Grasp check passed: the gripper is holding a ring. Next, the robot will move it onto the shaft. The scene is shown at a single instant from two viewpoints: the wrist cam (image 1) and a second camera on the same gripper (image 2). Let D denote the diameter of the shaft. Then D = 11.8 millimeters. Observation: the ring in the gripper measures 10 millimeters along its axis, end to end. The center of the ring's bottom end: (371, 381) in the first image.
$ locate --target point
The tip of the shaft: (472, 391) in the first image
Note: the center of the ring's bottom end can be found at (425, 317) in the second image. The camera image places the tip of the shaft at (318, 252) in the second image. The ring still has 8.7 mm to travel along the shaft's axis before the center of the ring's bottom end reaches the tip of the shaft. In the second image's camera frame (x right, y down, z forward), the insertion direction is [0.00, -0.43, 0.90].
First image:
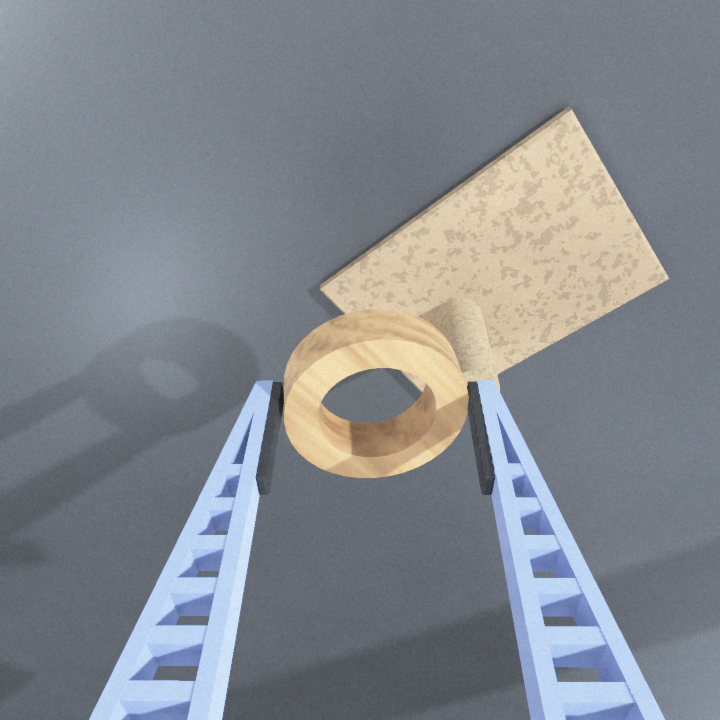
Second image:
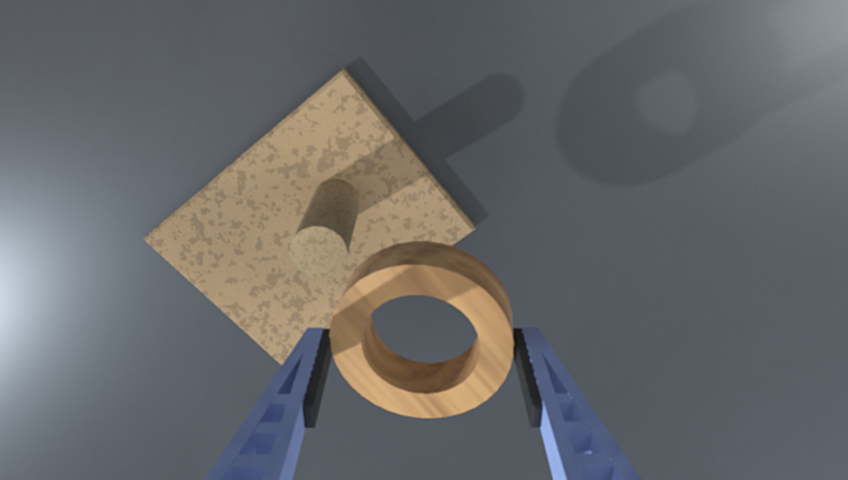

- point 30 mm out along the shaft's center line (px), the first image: (493, 501)
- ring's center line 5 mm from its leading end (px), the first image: (374, 398)
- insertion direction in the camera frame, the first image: [0.01, -0.62, 0.78]
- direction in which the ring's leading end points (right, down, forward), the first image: [-0.11, -0.61, 0.78]
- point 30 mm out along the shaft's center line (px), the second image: (289, 336)
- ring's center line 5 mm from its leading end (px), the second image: (422, 331)
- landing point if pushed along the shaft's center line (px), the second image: (425, 295)
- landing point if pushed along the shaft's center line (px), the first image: (371, 354)
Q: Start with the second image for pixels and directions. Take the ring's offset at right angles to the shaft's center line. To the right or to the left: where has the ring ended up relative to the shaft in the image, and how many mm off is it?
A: To the right, 23 mm
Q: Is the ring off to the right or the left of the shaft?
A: It's off to the right.
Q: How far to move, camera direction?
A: 6 mm toward the camera.
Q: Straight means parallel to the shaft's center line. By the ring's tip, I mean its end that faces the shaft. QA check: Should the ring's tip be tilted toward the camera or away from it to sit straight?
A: The tip should be tilted 2° away from the camera.
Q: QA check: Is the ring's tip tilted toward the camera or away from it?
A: The tip is tilted 2° toward the camera.
